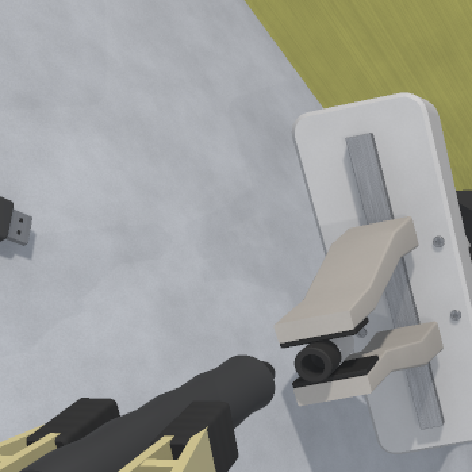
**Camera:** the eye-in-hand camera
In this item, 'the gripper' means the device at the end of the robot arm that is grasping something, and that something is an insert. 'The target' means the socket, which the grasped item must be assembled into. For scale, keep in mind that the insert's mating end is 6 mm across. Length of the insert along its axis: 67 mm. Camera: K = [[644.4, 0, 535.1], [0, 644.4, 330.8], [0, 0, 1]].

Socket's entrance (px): (312, 365)
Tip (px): (264, 372)
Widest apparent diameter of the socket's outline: 24 px
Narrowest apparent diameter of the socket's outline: 22 px
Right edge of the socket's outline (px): (324, 365)
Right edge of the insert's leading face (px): (275, 372)
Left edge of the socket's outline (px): (300, 365)
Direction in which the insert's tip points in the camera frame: [0.10, -0.25, 0.96]
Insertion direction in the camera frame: [0.01, -0.26, 0.96]
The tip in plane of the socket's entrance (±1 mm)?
No
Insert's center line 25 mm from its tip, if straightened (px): (216, 409)
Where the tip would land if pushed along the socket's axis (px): (295, 347)
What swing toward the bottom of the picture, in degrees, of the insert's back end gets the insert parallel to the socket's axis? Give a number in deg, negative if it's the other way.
1
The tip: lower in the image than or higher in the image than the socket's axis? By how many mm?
5.3 mm higher
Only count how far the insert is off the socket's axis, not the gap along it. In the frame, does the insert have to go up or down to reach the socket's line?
It has to go down in the frame.
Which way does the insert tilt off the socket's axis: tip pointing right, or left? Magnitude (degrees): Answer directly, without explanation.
6° right
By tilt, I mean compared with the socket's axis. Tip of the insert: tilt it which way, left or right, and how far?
6° to the left
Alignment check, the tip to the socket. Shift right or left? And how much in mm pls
4.4 mm right
